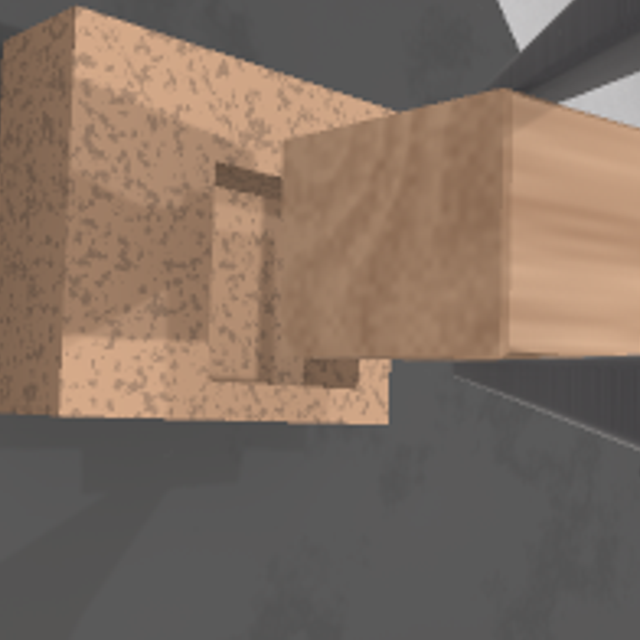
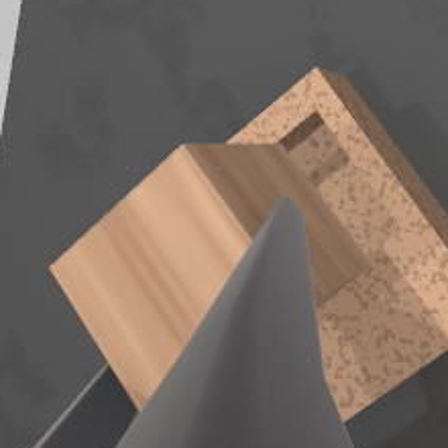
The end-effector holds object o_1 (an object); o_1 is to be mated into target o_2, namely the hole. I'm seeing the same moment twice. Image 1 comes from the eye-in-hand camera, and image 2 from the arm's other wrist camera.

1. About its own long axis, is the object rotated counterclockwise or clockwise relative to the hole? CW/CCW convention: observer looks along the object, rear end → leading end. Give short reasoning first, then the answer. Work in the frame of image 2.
Across its leading end, its midline runs from [232, 193] to [315, 306]
Matched to the hole, that would run from [235, 191] to [312, 308]
So it's rolled about 3° counterclockwise
Final answer: counterclockwise
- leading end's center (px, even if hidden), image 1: [354, 257]
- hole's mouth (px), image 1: [291, 282]
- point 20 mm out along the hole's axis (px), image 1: [369, 274]
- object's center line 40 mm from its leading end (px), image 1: [557, 237]
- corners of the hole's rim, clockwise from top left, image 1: [215, 161], [364, 197], [358, 389], [207, 380]
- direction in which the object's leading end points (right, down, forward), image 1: [-0.65, -0.02, 0.76]
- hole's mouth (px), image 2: [302, 212]
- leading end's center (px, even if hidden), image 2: [272, 248]
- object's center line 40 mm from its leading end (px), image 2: [178, 283]
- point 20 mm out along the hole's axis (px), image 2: [269, 220]
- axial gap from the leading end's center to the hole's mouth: 22.3 mm
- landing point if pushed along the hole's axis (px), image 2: [309, 236]
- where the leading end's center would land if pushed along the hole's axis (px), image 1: [267, 268]
